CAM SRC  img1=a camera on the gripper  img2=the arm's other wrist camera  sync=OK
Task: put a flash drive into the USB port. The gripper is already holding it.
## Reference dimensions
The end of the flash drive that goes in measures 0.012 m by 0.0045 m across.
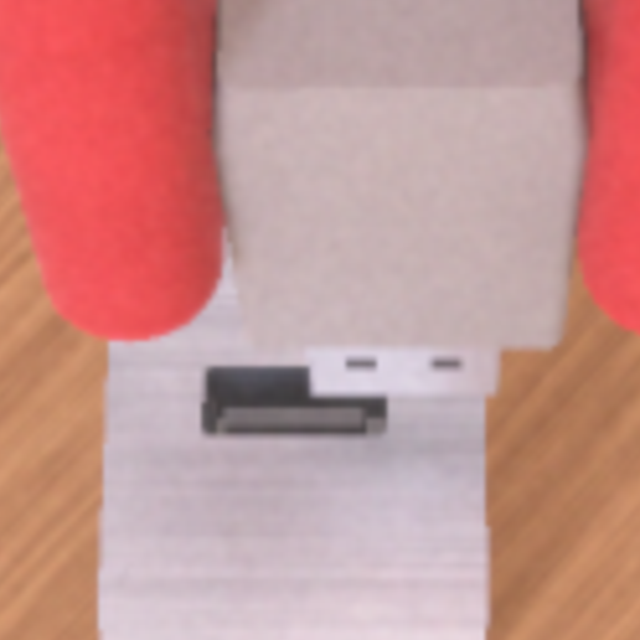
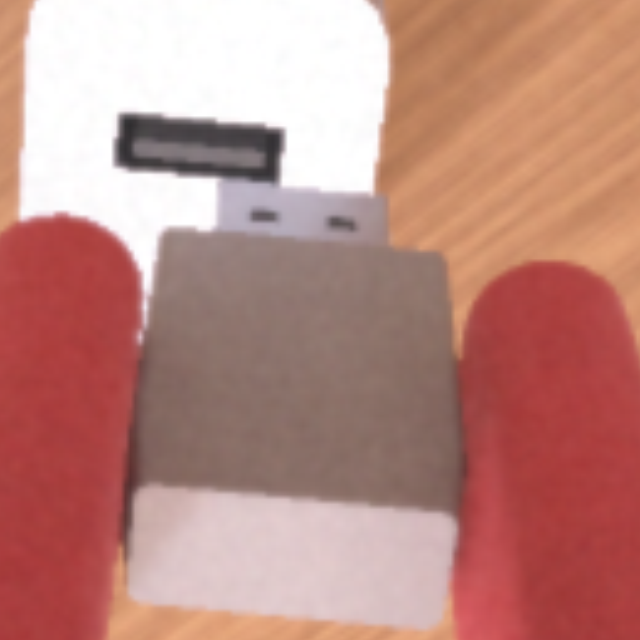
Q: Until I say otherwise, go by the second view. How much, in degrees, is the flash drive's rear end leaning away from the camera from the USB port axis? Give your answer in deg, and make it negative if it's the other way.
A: -4
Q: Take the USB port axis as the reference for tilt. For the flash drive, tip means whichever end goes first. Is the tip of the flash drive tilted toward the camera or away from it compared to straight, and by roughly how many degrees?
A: Away from the camera, 4°
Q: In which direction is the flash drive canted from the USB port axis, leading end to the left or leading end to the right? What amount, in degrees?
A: 0°
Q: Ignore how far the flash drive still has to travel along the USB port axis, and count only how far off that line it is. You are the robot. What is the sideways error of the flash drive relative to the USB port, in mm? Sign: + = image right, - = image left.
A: +7.5 mm
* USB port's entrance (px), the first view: (294, 401)
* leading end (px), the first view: (405, 364)
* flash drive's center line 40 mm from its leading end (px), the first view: (399, 58)
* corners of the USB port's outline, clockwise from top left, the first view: (203, 366), (385, 366), (386, 436), (201, 436)
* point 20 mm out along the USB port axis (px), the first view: (280, 301)
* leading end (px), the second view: (300, 214)
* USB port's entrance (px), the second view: (199, 148)
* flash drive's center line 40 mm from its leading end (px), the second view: (291, 520)
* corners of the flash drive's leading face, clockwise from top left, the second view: (218, 176), (389, 193), (381, 251), (212, 234)
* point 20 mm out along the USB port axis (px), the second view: (185, 289)
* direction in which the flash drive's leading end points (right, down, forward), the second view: [0.01, -0.49, 0.87]
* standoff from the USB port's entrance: 8.2 mm
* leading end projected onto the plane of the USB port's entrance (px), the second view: (301, 159)
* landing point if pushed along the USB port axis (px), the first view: (405, 402)
